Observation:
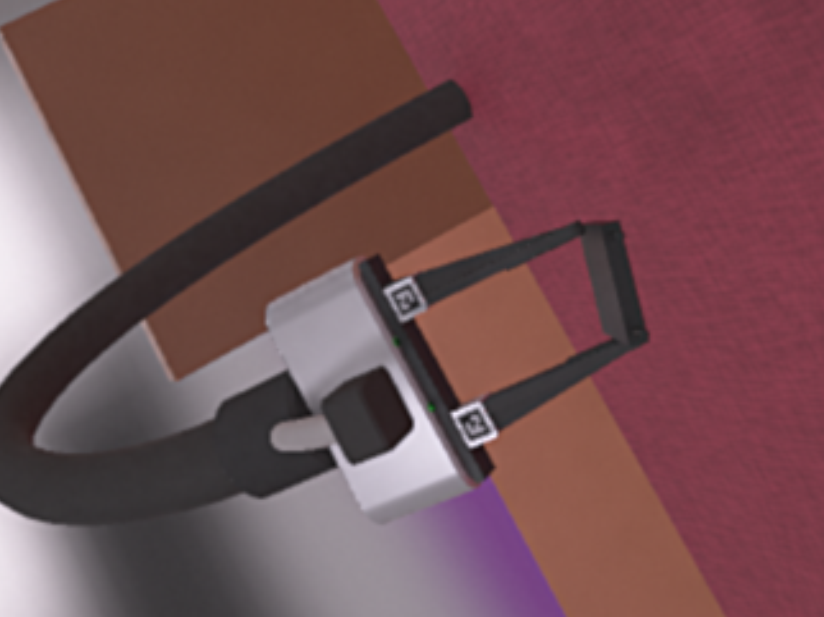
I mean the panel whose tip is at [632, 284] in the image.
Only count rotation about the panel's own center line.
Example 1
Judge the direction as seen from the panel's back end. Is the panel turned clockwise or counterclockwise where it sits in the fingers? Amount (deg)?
Counterclockwise, 16.8°
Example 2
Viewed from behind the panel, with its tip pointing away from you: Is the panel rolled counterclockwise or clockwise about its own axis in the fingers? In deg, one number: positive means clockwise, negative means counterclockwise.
-16.8
